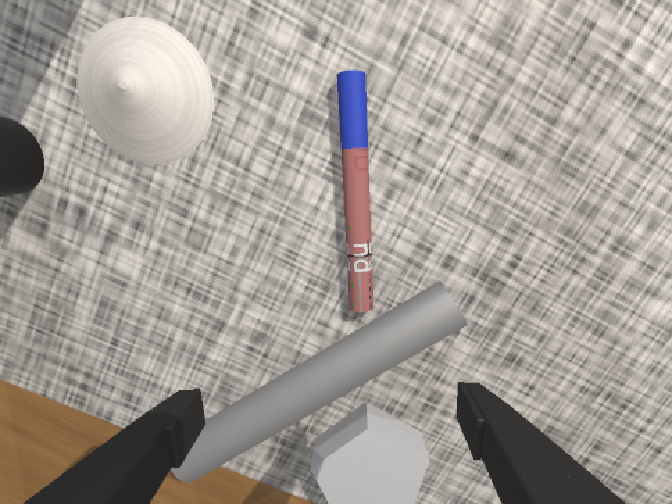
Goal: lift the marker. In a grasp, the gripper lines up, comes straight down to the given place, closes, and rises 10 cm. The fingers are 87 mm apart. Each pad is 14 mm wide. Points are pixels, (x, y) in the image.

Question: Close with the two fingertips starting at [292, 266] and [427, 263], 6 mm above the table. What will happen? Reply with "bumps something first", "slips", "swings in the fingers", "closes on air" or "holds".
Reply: holds
